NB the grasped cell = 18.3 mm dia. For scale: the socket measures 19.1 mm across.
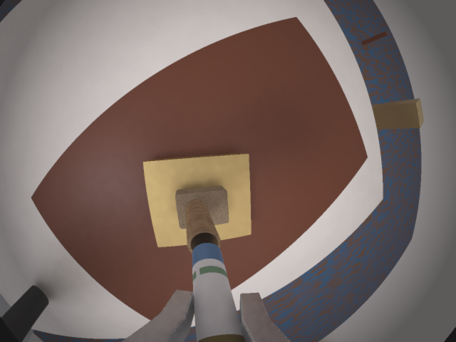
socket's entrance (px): [204, 244]
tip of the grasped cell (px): [206, 253]
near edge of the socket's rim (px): [201, 232]
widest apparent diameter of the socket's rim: 27 px
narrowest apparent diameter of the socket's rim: 23 px
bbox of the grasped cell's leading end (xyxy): [192, 242, 221, 263]
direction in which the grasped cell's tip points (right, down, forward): [-0.19, -0.19, 0.96]
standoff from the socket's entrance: 12 mm
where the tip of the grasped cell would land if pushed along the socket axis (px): [204, 244]
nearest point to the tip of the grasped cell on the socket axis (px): [206, 254]

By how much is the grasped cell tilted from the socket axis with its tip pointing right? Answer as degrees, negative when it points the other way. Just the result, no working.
5

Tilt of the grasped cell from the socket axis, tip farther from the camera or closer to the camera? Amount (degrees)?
5° closer

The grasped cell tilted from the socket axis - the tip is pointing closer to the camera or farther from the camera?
closer

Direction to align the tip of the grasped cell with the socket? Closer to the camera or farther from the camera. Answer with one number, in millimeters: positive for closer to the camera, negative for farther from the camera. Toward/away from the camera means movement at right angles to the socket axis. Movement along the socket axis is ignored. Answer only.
0
